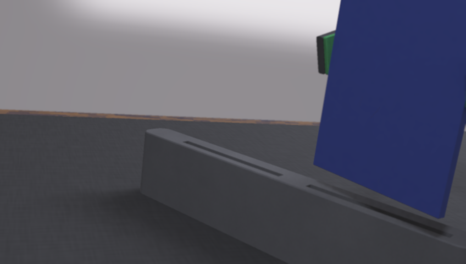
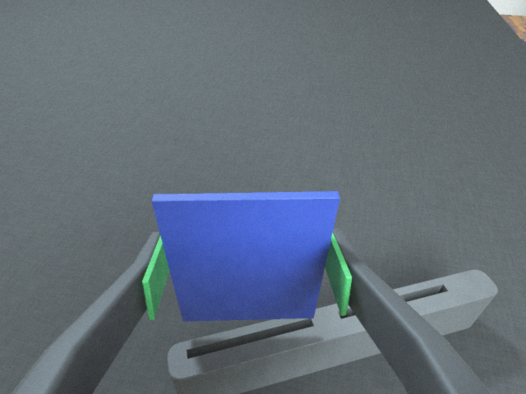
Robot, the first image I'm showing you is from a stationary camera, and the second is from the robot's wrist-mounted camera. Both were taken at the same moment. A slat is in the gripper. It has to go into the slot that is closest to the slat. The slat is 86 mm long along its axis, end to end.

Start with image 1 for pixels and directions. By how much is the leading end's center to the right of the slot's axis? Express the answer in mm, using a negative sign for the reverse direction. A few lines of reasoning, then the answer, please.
Leading end at x=371, y=188, slot at x=373, y=208
Gap along the axis ≈ 10.7 mm
Pushed straight in, it lands at x=367, y=211
Its miss has a component of 5.8 px to the left
Scale that way ≈ 2.36 px/mm
Offset = 5.8 / 2.36 = 2.5 mm
=> -2.5

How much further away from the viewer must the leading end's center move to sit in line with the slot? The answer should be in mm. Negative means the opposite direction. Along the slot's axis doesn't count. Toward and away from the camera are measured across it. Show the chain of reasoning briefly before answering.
Image 1: leading end at x=371, y=188, slot at x=373, y=208
Image 2: leading end at x=248, y=316, slot at x=251, y=337
Let g be the gap along the axis, d the offset away from image 1's camera, and s the offset to the right in image 1
s ≈ -2.4 mm
In image 1 it looks 8.3 mm out along the axis: 0.95 g + 0.32 d = 8.3
In image 2 it looks 10.3 mm out along the axis: 0.45 g - 0.71 d - 0.55 s = 10.3
Solving: g = 10.7 mm, d = -5.9 mm
=> 5.9

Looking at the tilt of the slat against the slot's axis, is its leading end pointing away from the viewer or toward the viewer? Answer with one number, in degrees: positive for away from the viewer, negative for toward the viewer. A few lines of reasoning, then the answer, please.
If it were straight, the slat would be seen about 73° from end-on
It's seen about 74° from end-on
Its tail end leans 74 - 73 = 1° away from the viewer, so its leading end points toward the viewer
=> -1

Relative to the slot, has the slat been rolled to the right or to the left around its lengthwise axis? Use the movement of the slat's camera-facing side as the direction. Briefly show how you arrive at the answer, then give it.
Across its leading end, its midline runs from x=315, y=164 to x=441, y=218
Matched to the slot, that would run from x=305, y=166 to x=451, y=215
So it's rolled about 14° to the left
=> left

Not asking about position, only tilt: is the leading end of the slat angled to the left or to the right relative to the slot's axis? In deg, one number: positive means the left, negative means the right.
0
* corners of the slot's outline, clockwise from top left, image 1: x=305, y=186, x=310, y=184, x=453, y=235, x=449, y=237
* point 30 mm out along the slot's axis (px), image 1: x=385, y=143
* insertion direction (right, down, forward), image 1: [-0.12, 0.97, 0.23]
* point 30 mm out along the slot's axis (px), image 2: x=251, y=307
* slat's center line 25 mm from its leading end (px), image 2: x=248, y=289
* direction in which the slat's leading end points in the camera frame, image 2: [0.00, 0.73, 0.68]
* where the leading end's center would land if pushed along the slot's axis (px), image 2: x=248, y=326

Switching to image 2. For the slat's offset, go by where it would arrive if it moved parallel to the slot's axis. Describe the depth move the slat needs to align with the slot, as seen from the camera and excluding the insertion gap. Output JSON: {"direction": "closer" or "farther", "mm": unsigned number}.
{"direction": "closer", "mm": 6.2}

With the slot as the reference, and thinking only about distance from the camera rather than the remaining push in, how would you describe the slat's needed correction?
Closer to the camera
